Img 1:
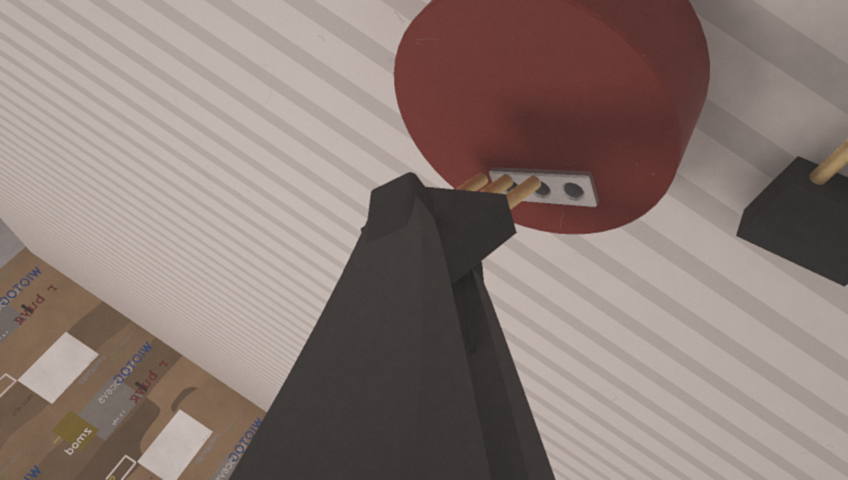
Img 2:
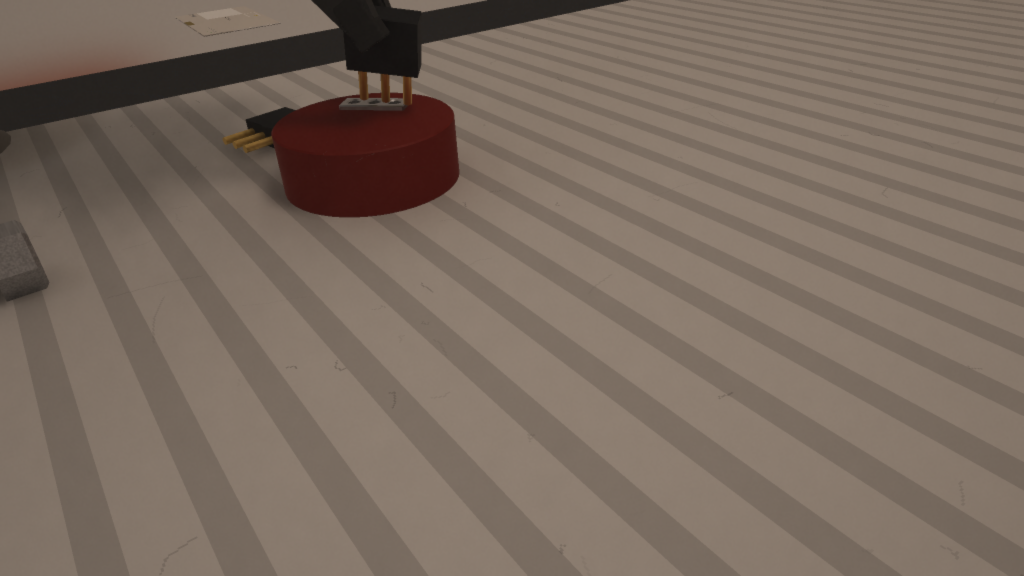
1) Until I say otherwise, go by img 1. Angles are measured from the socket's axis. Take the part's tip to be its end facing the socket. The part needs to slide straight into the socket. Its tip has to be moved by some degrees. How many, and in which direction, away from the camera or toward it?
5 degrees, toward the camera.
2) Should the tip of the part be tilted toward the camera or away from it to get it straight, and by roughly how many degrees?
Toward the camera, 5°
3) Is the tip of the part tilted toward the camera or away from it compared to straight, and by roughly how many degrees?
Away from the camera, 5°
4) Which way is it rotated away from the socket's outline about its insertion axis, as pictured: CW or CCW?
CCW
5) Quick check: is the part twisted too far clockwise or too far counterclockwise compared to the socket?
counterclockwise
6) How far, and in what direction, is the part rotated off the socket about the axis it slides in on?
7 degrees counterclockwise
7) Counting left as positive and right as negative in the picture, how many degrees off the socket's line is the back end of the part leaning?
17°
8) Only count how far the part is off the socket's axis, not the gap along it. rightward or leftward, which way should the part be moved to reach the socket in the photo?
rightward
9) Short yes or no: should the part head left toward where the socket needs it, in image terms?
No
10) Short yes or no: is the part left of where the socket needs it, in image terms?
Yes
